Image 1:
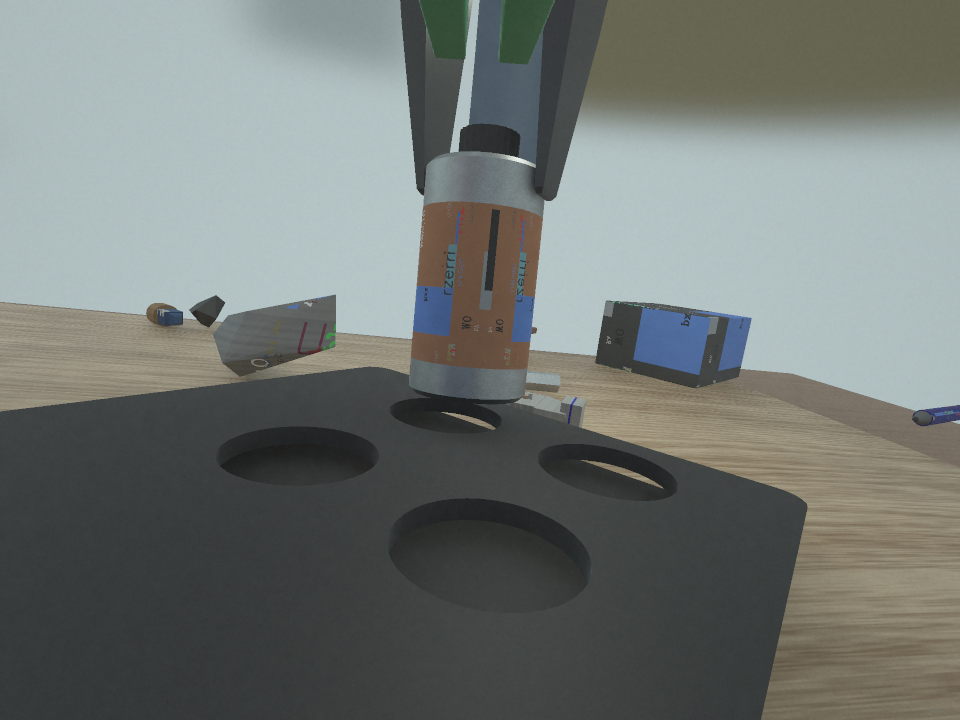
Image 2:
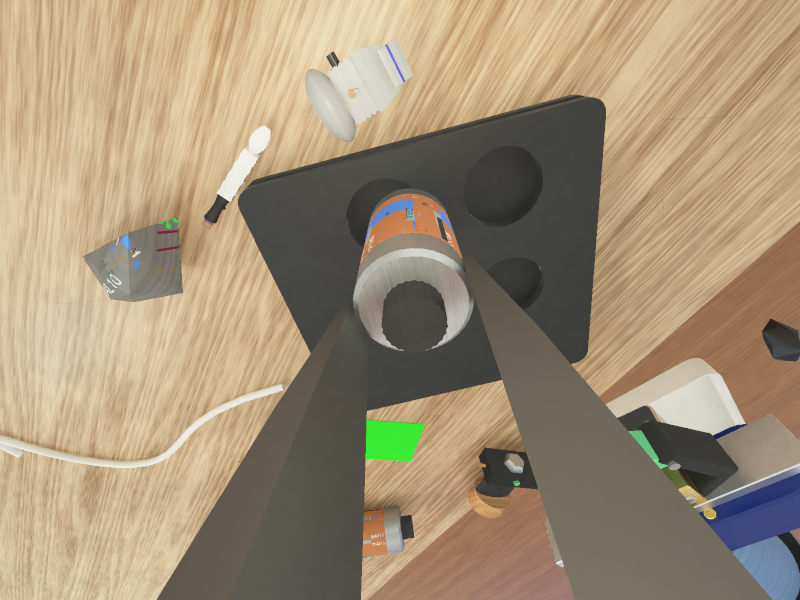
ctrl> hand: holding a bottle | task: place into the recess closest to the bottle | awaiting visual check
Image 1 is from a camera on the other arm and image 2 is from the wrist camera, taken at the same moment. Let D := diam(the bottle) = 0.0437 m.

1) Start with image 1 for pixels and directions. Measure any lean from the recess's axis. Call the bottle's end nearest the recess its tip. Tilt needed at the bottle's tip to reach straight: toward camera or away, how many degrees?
Away, 6°

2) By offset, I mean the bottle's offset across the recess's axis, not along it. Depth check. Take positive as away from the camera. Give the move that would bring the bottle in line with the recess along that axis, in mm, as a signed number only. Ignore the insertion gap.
+9.8

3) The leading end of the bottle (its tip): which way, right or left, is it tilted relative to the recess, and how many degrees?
Right, 2°

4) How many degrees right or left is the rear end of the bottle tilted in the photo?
2° left.

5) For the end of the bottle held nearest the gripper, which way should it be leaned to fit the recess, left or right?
right

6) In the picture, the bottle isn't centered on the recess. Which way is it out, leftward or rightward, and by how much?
Rightward, 6.7 mm

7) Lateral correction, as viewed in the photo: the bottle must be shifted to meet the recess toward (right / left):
Left
